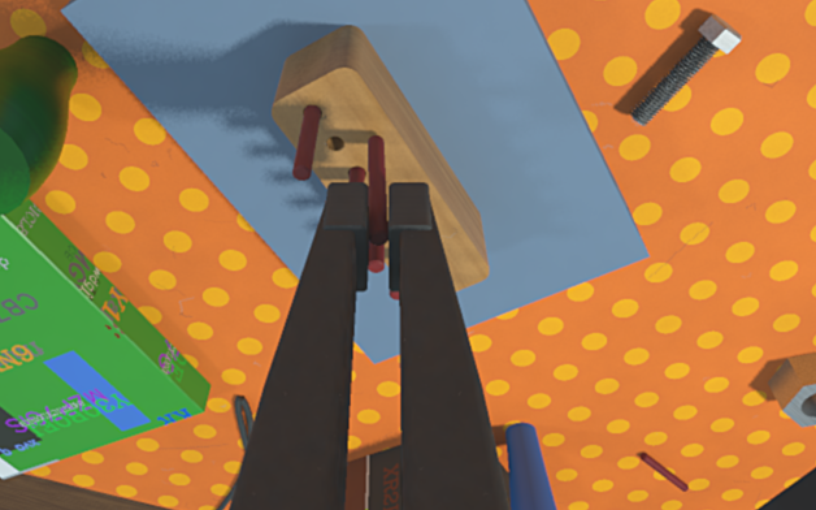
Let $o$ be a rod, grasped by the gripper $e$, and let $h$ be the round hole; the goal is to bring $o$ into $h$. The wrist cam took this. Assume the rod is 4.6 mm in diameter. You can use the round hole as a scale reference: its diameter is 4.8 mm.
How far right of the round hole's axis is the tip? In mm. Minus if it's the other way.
11.1
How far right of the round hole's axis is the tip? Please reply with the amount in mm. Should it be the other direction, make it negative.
11.1
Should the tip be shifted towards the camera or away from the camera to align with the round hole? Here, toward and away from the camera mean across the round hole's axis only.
away
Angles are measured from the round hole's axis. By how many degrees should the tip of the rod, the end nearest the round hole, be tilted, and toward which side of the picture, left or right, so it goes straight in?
2° to the right
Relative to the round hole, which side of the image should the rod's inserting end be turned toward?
Right
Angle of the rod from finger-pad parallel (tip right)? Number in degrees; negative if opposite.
-2
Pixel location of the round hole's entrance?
[335, 144]
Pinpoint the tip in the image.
[375, 141]
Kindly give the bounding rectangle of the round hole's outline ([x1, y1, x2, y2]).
[326, 136, 344, 151]
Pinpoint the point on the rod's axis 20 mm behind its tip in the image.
[377, 182]
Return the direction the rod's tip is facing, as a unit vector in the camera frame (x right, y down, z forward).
[-0.04, -0.57, 0.82]
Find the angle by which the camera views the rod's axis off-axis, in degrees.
32
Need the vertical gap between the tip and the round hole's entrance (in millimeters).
2.0
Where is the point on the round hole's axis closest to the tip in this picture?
[335, 148]
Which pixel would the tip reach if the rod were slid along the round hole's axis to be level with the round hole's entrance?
[376, 137]
